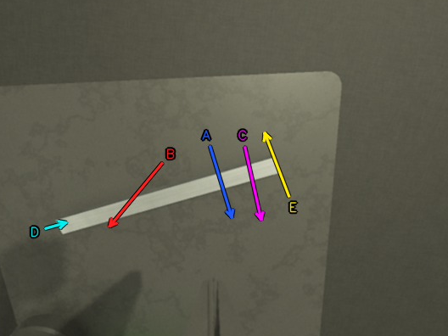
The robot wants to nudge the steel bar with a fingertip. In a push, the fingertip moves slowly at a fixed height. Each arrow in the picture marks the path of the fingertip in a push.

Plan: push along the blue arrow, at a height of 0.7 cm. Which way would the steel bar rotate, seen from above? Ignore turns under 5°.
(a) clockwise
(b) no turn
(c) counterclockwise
a
